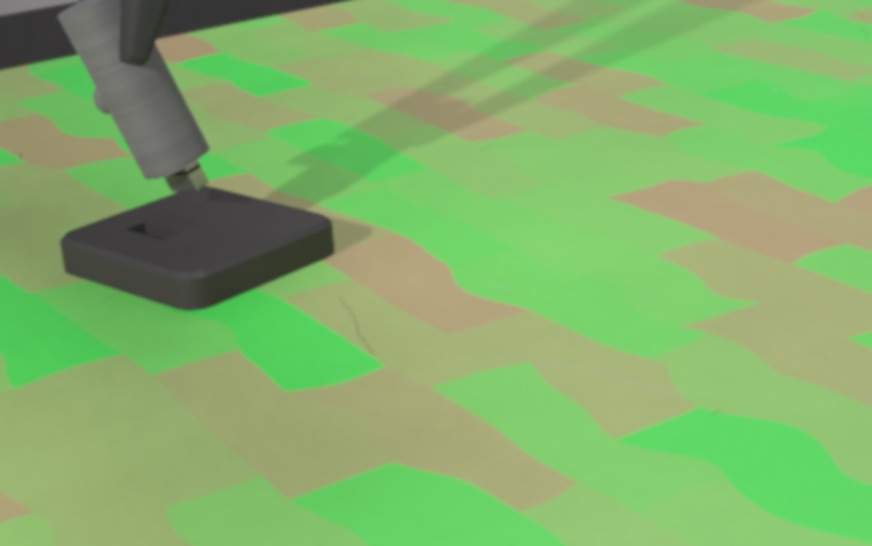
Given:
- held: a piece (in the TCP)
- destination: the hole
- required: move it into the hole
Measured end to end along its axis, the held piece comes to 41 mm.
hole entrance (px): [153, 231]
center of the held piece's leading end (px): [190, 187]
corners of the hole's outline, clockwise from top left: [125, 229], [144, 222], [182, 232], [163, 240]
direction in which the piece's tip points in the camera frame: [0.40, 0.86, 0.31]
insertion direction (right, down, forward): [0.06, 0.95, 0.32]
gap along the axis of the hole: 6.1 mm
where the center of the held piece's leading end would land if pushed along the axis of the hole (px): [194, 216]
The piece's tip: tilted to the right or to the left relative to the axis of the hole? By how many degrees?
20° right
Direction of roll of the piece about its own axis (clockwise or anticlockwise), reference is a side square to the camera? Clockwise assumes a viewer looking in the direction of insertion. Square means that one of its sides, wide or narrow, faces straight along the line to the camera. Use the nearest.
anticlockwise
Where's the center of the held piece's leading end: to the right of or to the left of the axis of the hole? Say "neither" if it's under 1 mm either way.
right
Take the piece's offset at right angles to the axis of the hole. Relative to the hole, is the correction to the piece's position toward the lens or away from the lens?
Toward the lens
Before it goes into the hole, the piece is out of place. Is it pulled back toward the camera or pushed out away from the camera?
Pushed out
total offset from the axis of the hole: 10.0 mm
